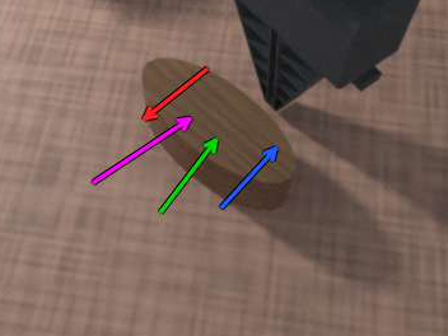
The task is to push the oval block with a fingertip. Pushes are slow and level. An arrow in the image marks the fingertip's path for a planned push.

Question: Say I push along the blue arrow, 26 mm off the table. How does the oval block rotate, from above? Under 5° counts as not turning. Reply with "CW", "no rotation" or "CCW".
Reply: CCW
